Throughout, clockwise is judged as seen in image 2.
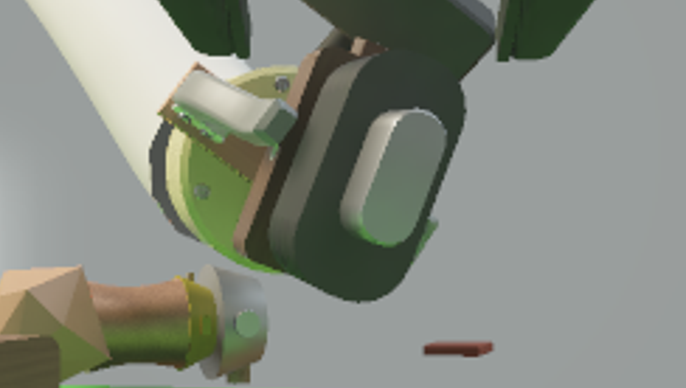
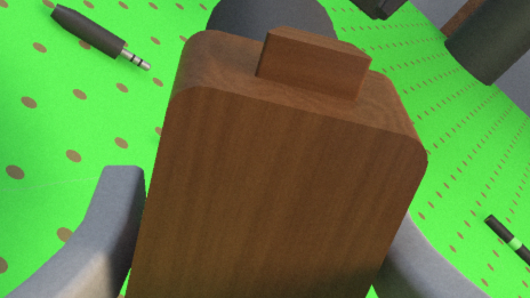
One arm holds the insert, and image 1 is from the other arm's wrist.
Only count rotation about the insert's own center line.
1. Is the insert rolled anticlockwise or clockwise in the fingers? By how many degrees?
clockwise, 14.9°
